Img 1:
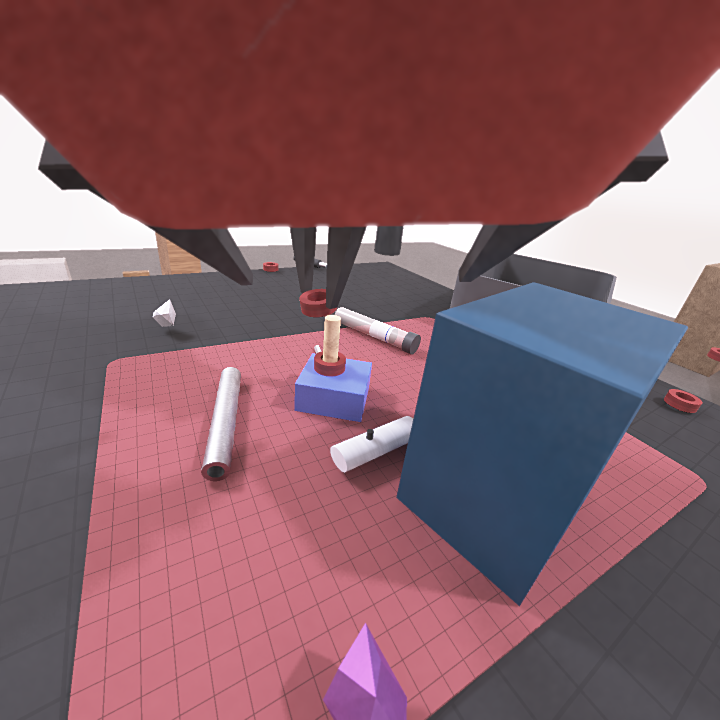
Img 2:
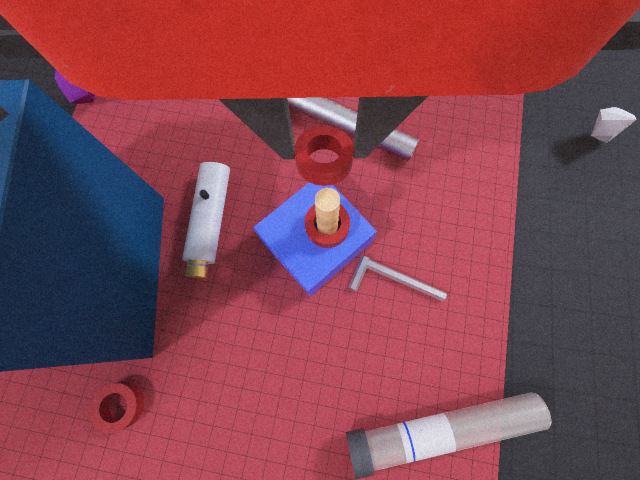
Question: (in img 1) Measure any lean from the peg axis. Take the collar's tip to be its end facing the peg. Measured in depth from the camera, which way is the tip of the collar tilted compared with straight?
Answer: Away from the camera
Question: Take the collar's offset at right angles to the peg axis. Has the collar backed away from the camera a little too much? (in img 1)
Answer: No
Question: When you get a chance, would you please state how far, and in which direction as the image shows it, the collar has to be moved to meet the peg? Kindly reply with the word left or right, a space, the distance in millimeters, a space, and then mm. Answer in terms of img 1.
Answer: right 7.3 mm
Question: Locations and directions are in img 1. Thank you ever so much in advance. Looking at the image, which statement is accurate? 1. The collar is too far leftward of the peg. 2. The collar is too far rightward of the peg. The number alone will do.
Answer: 1
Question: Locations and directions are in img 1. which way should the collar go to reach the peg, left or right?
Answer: right
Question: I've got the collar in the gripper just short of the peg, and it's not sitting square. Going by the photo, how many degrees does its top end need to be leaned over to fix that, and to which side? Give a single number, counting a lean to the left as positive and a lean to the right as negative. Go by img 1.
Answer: -9°
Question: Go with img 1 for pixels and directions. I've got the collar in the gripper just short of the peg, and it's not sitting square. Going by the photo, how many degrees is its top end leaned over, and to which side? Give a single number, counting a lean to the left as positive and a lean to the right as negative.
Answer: 9°
